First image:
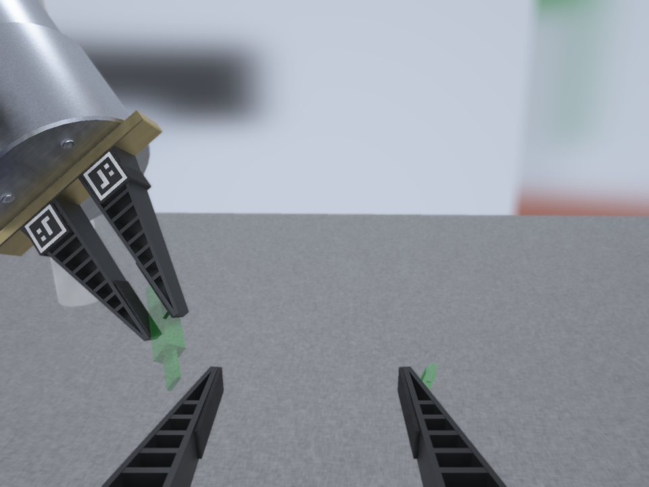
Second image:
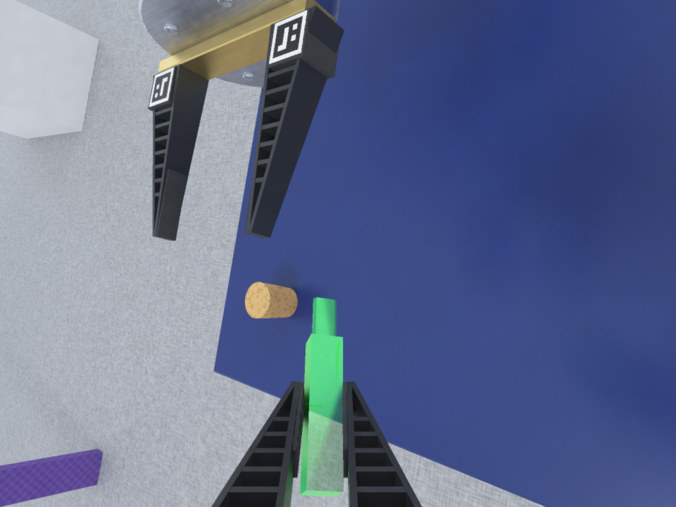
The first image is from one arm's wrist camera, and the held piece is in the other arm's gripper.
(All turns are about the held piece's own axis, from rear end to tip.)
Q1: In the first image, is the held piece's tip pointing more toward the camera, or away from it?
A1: Toward
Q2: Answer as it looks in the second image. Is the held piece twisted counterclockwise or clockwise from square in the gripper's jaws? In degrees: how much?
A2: 16° clockwise
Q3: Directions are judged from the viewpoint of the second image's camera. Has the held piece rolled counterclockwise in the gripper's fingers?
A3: No
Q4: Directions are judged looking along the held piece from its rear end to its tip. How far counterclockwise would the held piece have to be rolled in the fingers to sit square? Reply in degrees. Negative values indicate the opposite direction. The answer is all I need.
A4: 16
